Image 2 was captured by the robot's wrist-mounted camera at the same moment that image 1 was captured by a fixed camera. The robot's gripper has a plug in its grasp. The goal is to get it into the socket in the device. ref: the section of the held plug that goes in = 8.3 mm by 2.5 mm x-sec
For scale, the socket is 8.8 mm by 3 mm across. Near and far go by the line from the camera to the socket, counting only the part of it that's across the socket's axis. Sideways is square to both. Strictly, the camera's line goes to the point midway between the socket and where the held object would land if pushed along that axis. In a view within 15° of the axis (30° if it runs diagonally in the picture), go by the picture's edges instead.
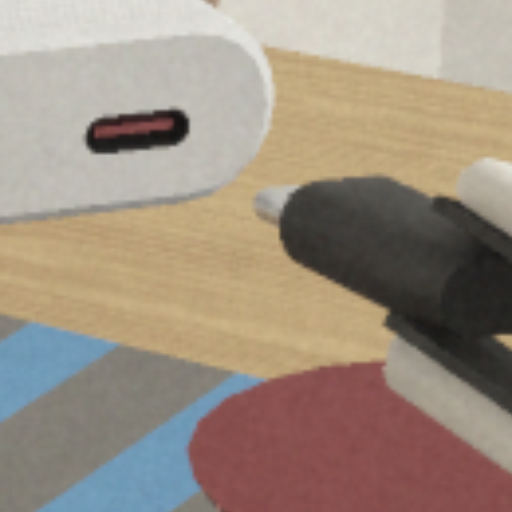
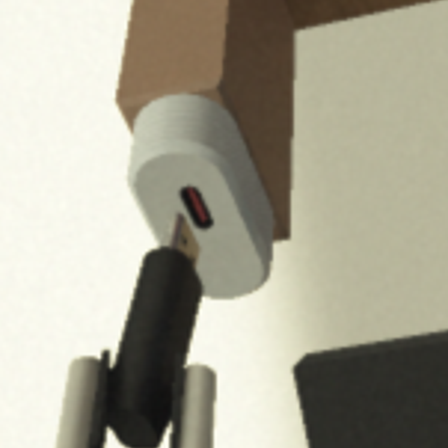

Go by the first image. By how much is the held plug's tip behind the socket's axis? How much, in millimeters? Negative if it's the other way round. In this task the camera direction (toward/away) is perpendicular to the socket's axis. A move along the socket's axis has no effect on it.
7
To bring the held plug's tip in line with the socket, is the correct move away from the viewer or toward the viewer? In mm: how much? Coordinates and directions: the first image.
7 mm toward
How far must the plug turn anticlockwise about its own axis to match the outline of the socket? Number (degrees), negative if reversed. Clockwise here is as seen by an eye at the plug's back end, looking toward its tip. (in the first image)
1
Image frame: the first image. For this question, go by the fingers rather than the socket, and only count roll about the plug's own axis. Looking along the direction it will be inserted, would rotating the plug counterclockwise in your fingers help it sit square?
No
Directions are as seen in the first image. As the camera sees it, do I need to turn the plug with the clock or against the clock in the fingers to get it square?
with
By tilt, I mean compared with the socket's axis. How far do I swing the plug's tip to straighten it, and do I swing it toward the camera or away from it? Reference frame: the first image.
6°, toward the camera
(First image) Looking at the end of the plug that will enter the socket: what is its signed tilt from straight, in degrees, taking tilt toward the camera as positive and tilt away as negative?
-6°
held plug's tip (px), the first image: (301, 199)
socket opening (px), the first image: (137, 131)
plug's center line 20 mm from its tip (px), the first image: (422, 258)
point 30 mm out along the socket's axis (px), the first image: (315, 267)
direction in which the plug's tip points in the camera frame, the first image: [-0.31, -0.10, 0.94]
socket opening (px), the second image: (196, 208)
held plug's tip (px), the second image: (184, 232)
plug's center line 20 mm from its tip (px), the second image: (153, 352)
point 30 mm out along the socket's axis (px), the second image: (180, 370)
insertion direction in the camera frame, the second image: [0.10, -0.76, 0.65]
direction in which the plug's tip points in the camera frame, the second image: [0.21, -0.79, 0.58]
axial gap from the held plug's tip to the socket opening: 13 mm
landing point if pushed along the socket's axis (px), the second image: (191, 167)
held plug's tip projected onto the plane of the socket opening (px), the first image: (226, 144)
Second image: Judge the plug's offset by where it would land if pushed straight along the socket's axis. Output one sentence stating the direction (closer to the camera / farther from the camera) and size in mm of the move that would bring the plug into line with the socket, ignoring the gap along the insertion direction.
Move it 8 mm farther from the camera.
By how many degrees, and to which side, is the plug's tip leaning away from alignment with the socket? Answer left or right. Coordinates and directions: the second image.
6 degrees, right
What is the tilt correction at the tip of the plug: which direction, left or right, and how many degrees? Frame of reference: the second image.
Left, 6°
